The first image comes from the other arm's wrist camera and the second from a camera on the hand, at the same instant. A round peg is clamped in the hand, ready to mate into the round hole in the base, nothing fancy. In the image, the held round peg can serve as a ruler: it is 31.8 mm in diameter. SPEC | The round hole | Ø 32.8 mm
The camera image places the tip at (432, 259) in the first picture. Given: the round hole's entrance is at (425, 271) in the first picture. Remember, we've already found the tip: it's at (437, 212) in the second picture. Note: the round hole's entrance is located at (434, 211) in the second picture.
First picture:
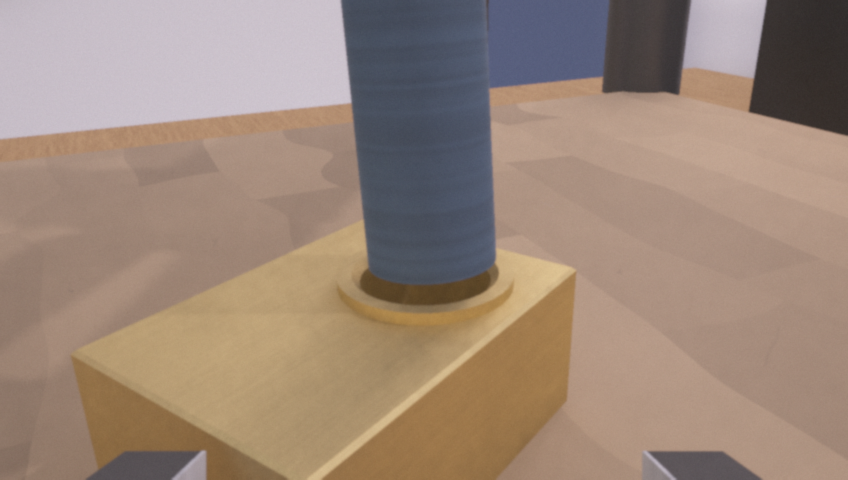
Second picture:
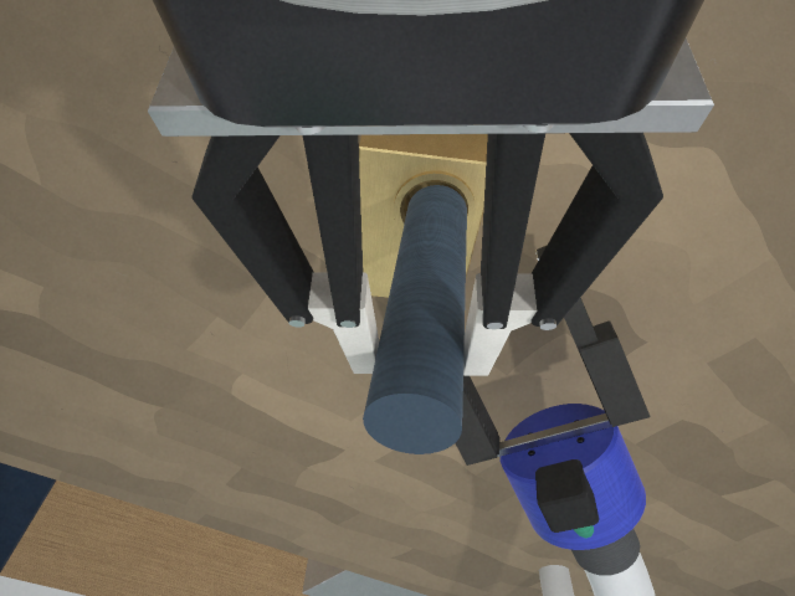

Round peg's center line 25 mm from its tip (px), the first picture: (424, 160)
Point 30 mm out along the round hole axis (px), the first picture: (423, 154)
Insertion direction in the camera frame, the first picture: [0.02, 0.92, 0.38]
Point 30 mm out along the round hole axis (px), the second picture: (435, 242)
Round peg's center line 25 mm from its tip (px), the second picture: (434, 237)
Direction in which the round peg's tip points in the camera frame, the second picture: [0.12, -0.63, 0.76]
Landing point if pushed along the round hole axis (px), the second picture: (437, 209)
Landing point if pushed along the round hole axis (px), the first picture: (432, 270)

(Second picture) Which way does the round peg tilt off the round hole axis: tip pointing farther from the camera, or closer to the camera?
Farther

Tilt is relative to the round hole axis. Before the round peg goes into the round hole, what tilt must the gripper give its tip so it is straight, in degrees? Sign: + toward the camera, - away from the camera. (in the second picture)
+2°

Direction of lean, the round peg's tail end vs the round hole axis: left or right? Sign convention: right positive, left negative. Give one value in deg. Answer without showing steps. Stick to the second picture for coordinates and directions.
-4

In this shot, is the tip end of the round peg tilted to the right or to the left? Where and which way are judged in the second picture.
It's tilted to the right.

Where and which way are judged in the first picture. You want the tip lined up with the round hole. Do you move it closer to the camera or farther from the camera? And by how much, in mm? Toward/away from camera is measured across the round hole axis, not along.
0.1 mm closer
